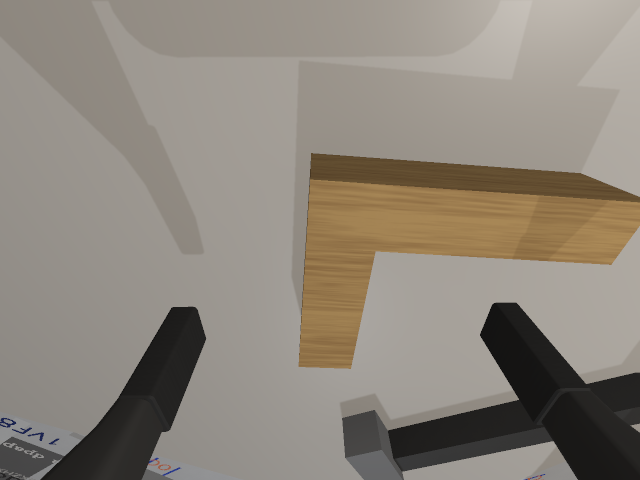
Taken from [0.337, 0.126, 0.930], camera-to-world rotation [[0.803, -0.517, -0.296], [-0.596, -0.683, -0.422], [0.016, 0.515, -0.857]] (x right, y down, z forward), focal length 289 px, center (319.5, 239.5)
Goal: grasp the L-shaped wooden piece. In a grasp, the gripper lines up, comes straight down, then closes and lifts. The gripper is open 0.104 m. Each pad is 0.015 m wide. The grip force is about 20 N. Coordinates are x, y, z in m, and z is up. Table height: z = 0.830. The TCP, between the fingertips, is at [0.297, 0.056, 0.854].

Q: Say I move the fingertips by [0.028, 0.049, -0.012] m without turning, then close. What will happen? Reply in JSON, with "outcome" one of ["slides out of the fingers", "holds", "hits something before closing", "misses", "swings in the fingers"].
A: {"outcome": "hits something before closing"}

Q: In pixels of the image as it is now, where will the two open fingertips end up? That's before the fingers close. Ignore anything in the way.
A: [155, 161] and [498, 159]

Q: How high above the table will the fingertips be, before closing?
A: 0.013 m
